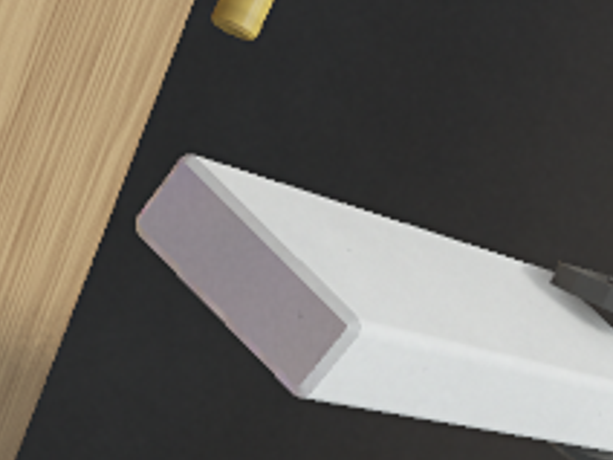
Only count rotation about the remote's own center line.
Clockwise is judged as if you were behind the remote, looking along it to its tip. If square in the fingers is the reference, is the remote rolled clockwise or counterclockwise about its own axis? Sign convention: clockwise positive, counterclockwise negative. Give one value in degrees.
-17
